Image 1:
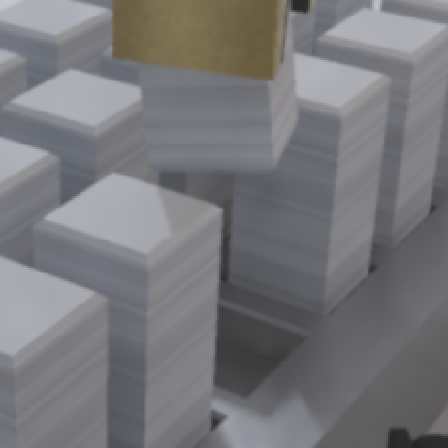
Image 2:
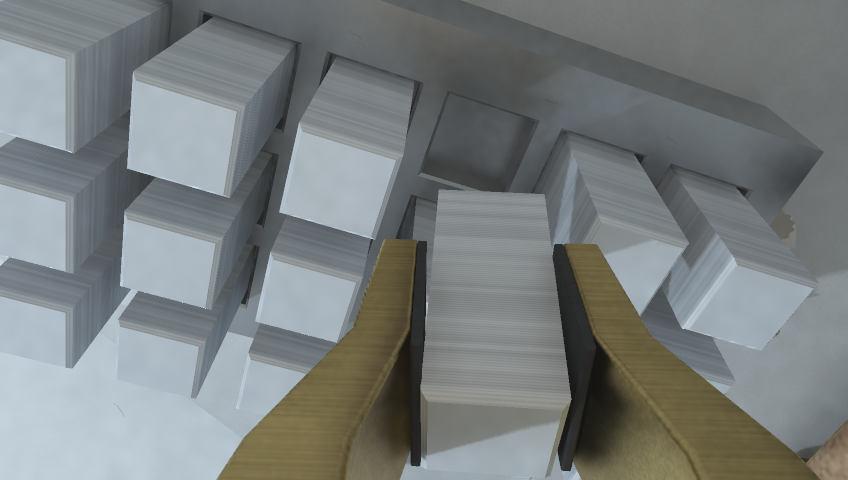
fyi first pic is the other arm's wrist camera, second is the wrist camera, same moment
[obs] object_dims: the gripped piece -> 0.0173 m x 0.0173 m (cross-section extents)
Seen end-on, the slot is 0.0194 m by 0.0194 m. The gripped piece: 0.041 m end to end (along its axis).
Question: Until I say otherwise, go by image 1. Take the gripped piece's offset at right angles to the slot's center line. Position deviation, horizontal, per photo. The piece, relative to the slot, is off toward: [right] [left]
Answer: Left

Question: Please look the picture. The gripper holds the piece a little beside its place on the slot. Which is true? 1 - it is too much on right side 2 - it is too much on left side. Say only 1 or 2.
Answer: 2

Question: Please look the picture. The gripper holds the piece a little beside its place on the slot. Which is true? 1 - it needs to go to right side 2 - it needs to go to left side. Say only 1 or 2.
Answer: 1

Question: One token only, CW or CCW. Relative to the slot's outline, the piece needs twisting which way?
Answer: CW

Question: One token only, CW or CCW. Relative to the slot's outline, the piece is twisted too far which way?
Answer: CCW

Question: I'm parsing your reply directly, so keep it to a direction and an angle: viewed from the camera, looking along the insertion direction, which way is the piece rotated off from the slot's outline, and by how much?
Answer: counterclockwise 17°

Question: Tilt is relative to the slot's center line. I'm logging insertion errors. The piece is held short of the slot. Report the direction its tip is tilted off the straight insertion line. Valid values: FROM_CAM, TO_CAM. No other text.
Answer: TO_CAM

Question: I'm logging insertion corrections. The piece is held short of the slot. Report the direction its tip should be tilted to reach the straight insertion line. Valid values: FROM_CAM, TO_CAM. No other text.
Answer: FROM_CAM

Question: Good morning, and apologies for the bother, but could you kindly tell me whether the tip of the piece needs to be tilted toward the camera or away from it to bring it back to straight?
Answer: Away

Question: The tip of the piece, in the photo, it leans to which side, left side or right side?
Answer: right
